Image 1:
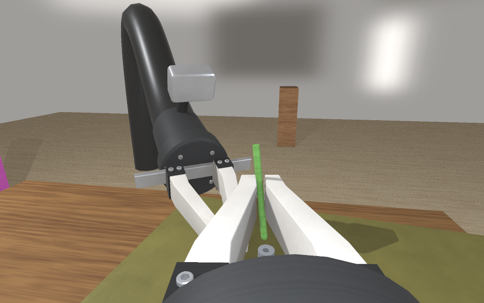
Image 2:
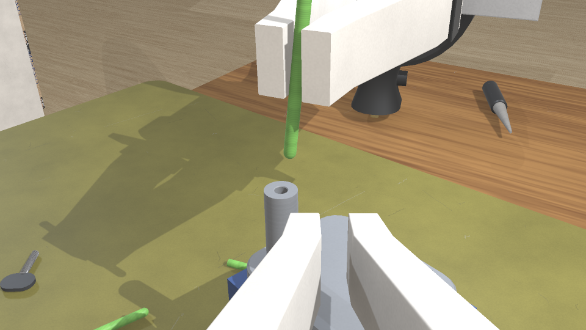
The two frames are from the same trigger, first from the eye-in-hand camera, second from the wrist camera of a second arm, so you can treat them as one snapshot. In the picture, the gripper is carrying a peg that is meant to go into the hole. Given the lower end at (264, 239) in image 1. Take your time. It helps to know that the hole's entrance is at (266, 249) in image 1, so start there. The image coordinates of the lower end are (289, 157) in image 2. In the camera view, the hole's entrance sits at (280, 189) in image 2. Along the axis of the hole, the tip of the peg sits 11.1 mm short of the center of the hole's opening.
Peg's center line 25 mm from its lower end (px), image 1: (261, 206)
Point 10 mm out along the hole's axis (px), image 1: (266, 237)
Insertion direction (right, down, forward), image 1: [0.00, 0.95, 0.30]
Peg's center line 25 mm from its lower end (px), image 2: (295, 89)
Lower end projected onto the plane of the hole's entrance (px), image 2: (289, 186)
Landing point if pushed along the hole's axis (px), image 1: (264, 253)
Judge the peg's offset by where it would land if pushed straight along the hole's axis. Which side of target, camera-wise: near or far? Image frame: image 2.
Far.
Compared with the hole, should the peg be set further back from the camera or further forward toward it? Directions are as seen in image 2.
Further forward
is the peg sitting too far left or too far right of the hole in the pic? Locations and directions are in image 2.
too far right
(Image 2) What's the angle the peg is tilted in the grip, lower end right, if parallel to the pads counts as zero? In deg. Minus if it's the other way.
-5.9
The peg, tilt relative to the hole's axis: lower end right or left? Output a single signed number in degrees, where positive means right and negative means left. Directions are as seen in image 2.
-5.4
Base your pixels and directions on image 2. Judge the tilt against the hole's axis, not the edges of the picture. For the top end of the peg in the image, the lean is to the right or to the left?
right
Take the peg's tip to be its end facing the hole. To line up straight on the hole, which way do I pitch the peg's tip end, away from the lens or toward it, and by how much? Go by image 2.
Toward the lens, 2.3°
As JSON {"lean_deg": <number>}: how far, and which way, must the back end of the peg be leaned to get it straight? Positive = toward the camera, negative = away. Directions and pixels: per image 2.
{"lean_deg": -2.3}
